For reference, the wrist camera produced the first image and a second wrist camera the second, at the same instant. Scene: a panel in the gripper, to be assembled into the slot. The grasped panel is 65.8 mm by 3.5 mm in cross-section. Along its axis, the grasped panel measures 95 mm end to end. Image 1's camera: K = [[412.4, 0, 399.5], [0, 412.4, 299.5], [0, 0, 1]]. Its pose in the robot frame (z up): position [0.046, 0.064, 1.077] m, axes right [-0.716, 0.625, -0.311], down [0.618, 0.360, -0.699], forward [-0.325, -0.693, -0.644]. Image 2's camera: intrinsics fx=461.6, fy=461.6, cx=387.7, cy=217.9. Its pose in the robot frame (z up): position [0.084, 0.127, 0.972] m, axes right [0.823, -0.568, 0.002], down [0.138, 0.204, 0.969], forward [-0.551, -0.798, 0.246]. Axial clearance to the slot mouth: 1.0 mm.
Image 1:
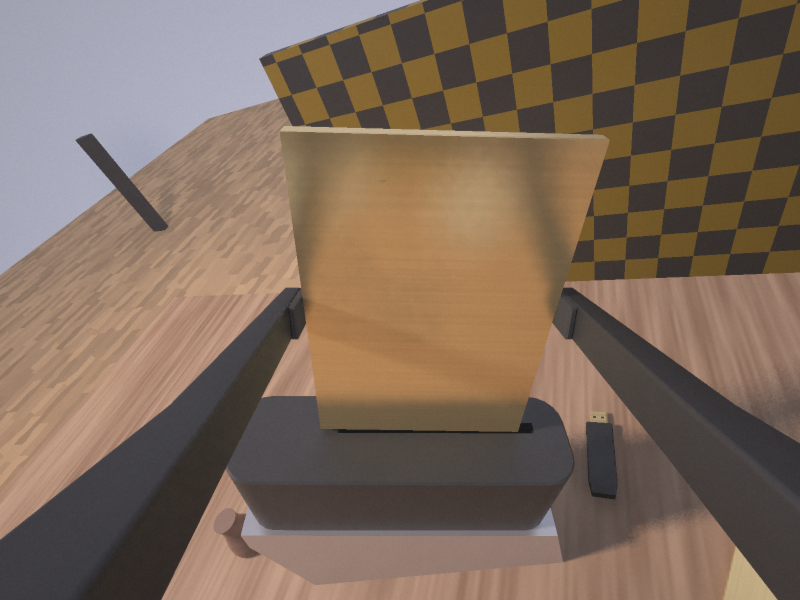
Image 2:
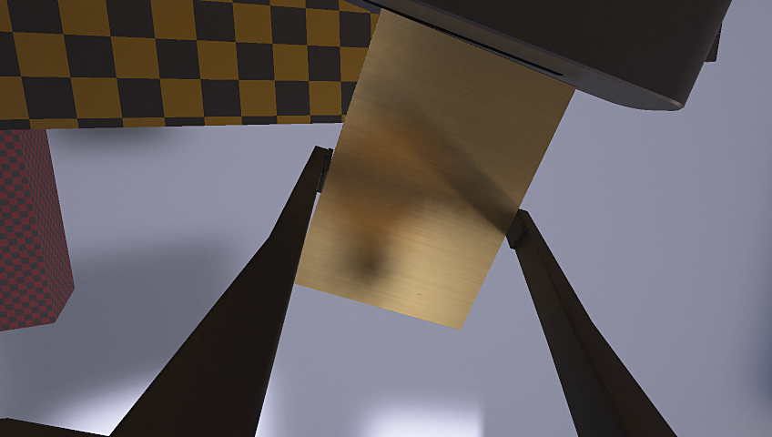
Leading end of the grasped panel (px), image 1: (419, 426)
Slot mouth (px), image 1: (435, 427)
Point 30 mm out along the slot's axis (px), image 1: (442, 373)
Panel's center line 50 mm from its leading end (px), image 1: (429, 308)
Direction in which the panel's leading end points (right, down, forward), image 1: [-0.03, 0.81, 0.59]
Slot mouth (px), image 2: (466, 39)
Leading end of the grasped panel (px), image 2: (482, 48)
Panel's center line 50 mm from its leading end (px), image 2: (422, 195)
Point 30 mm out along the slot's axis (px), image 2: (434, 134)
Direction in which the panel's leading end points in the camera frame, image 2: [0.34, -0.89, -0.30]
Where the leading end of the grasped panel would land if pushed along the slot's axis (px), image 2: (483, 45)
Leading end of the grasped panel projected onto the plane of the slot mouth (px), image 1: (419, 427)
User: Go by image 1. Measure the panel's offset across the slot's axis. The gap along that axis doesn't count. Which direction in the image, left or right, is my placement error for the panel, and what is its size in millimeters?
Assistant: Left, 6 mm
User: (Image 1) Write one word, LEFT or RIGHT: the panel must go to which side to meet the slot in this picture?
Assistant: RIGHT
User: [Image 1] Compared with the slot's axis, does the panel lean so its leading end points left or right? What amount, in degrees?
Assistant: 0°
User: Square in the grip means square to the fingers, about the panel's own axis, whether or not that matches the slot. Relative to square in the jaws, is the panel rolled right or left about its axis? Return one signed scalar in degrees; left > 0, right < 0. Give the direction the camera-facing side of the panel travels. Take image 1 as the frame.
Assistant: 0
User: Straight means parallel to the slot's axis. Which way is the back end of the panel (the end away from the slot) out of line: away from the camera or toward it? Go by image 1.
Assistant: Away from the camera
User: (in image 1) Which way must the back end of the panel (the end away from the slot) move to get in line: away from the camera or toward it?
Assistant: Toward it
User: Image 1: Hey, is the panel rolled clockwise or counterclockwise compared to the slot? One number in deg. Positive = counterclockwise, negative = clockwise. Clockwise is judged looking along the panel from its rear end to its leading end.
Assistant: 0
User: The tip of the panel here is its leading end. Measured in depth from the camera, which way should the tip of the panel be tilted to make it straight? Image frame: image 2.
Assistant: Away from the camera
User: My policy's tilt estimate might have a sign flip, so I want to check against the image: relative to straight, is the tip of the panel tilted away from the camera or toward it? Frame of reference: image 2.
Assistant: The tip is tilted toward the camera.
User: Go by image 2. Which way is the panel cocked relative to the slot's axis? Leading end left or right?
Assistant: Right
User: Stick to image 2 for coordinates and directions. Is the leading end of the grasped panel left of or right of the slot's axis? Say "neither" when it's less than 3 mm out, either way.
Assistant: Right
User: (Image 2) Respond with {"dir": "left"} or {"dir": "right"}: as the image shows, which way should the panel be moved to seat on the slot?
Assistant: {"dir": "left"}
